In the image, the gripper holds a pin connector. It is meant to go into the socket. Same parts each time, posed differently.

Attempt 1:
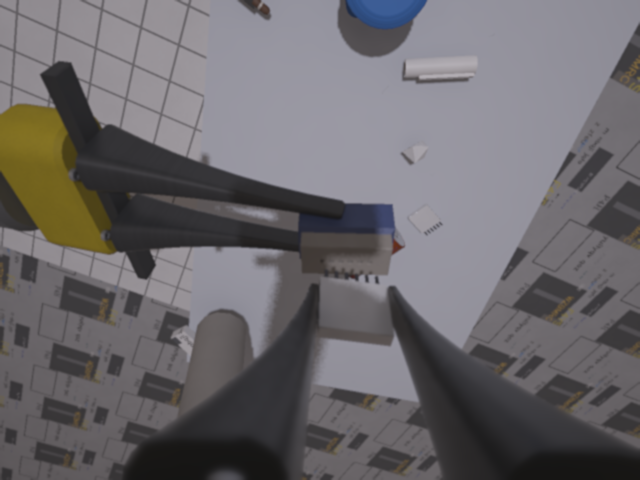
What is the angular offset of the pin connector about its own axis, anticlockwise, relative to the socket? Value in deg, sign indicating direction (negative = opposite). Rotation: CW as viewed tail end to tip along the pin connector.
-9

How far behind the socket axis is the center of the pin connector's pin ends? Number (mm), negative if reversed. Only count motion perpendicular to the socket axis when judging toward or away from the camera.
-5.9

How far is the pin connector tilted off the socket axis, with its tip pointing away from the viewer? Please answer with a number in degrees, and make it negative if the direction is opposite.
+13

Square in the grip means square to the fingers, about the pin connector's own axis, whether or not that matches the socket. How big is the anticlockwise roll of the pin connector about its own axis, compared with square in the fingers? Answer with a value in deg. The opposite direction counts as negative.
-8
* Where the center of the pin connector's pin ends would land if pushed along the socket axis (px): [351, 251]

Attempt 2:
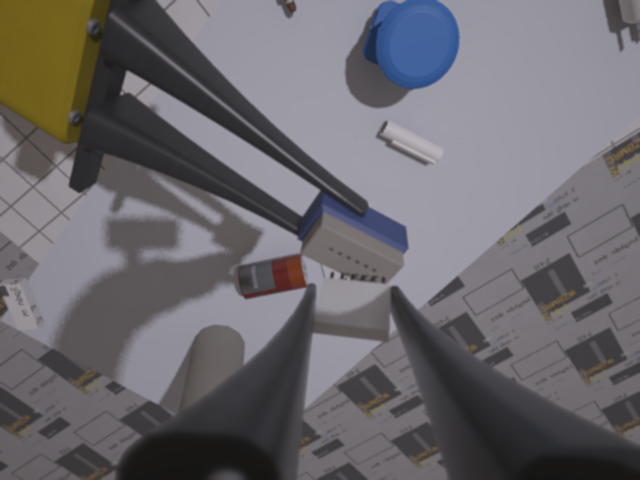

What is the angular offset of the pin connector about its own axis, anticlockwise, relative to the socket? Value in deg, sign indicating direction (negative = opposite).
+29

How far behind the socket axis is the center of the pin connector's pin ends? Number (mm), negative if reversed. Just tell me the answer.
+3.8

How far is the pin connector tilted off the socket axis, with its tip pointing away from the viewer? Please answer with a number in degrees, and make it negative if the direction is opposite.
+10

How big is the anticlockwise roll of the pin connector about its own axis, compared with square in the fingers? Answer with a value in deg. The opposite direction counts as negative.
-1
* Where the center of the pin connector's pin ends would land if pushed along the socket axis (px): [358, 269]

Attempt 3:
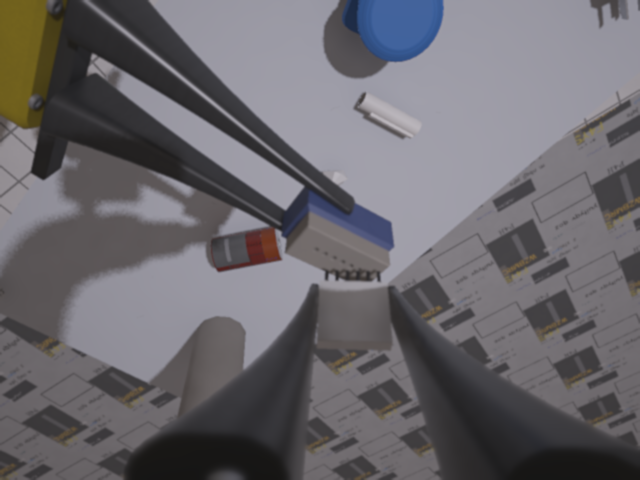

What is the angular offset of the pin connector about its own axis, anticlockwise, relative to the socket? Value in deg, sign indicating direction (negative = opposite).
+33

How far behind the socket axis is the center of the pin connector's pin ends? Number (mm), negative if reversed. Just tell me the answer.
+3.6

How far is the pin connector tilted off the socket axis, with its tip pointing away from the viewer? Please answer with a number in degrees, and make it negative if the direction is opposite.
+1

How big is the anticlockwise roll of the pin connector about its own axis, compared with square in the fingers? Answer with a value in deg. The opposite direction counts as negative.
0
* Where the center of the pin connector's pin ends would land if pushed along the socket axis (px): [352, 267]

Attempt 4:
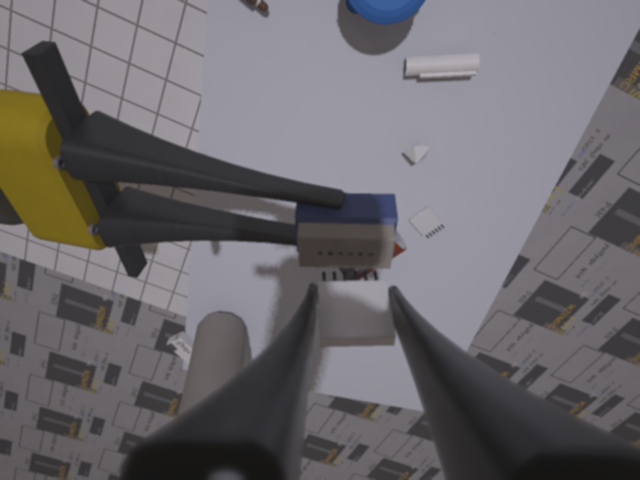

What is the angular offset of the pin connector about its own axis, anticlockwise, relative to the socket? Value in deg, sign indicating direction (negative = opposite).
0

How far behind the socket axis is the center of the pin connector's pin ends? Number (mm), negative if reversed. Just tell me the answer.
+2.5

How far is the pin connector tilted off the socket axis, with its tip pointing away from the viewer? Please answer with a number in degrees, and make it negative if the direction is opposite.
+6

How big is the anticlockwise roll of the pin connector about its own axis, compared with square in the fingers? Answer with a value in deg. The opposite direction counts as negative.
0
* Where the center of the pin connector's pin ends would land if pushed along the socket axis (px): [349, 258]

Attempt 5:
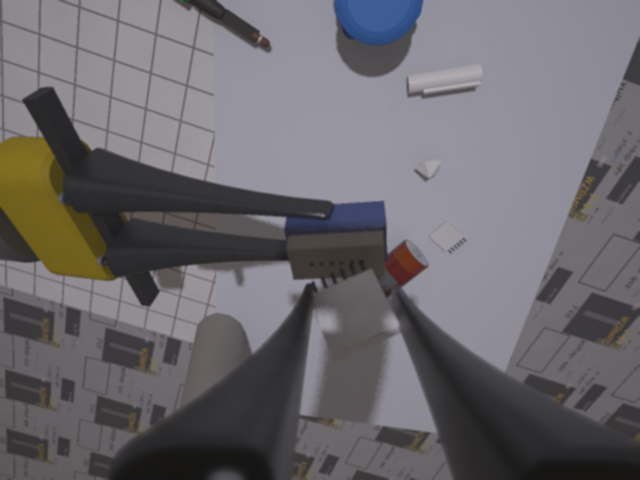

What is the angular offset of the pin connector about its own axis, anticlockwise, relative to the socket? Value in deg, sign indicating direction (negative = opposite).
+12

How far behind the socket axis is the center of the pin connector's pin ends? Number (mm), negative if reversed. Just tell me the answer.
-0.2

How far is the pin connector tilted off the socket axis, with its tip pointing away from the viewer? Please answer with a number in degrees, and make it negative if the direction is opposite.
-3

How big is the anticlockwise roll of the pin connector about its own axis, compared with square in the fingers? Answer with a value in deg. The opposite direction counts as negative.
+18
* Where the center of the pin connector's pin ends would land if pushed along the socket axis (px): [336, 263]

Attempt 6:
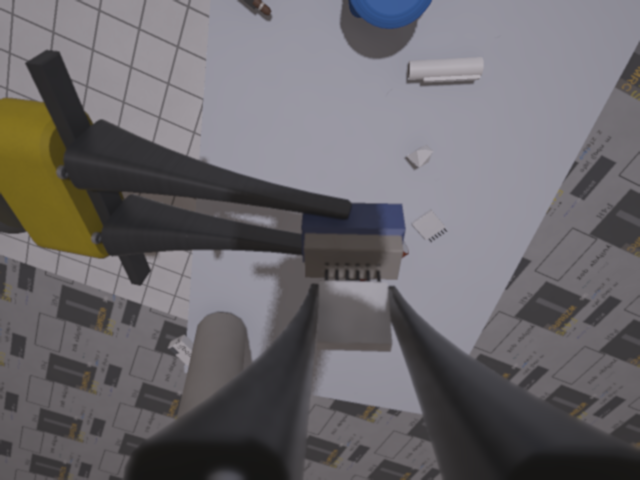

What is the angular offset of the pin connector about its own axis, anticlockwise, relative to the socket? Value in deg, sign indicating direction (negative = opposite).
0

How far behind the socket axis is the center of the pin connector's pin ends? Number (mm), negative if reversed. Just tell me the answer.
0.0

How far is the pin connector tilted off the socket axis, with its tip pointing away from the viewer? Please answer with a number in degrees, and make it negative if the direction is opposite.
0

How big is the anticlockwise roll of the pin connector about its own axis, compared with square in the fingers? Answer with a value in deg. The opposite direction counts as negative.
0
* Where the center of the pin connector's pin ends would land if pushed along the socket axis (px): [352, 265]

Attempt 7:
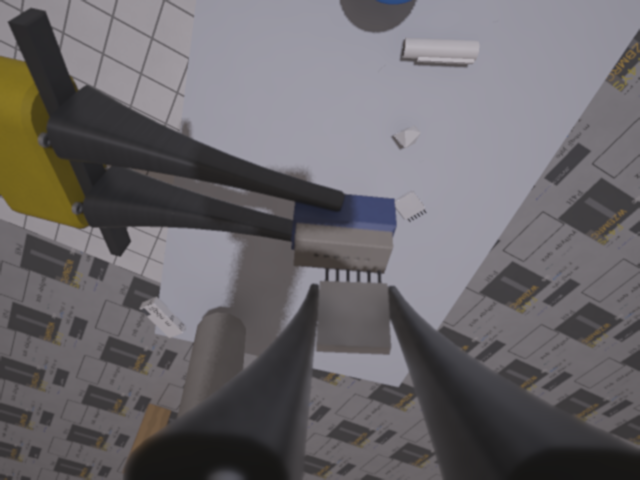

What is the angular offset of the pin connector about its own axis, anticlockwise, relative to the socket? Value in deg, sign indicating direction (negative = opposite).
+5

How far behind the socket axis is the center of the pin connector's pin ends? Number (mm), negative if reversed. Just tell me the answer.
+0.2

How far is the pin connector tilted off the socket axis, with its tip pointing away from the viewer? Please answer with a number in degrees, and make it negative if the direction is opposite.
0

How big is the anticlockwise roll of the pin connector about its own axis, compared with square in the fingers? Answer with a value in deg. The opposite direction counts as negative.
0
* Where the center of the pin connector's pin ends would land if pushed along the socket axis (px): [353, 258]
